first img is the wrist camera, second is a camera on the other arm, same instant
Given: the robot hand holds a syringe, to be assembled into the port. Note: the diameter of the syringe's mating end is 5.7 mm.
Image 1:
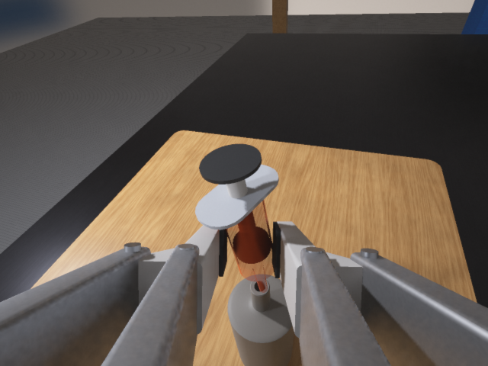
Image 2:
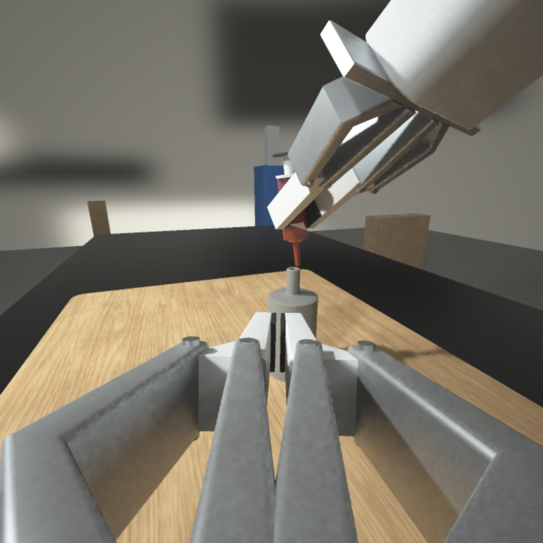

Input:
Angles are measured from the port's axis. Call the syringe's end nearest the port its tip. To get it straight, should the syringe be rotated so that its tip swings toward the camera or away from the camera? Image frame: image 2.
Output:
Toward the camera
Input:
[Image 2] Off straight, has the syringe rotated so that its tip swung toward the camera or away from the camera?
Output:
Away from the camera
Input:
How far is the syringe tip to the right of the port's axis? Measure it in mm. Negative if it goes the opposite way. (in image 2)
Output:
+4
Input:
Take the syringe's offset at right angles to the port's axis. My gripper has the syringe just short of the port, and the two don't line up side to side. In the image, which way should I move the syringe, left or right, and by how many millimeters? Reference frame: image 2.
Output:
Left, 4 mm
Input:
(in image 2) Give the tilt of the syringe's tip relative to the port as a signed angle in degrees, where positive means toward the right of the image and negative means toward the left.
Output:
+7°
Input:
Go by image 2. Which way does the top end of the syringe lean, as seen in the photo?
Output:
Left
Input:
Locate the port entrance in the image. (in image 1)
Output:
(259, 286)
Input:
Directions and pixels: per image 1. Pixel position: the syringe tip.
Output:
(263, 288)
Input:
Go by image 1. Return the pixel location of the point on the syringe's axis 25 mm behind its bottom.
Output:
(256, 262)
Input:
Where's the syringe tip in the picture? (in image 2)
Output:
(298, 265)
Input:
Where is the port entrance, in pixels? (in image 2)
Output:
(293, 268)
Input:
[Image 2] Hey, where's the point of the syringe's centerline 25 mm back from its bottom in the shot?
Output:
(295, 235)
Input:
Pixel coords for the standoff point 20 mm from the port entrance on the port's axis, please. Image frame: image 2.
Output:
(294, 245)
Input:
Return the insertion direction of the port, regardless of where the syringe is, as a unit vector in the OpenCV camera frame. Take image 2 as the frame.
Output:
[0.00, 0.95, 0.30]
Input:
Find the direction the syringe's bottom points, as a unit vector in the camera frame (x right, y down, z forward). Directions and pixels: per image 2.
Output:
[0.12, 0.94, 0.32]
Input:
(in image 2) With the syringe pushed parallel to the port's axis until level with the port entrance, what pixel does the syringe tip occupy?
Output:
(298, 269)
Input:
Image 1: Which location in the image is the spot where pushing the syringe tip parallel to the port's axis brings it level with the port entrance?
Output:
(263, 291)
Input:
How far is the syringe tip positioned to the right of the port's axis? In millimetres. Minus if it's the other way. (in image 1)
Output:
+2
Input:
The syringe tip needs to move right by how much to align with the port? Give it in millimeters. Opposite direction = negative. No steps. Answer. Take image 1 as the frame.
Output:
-2
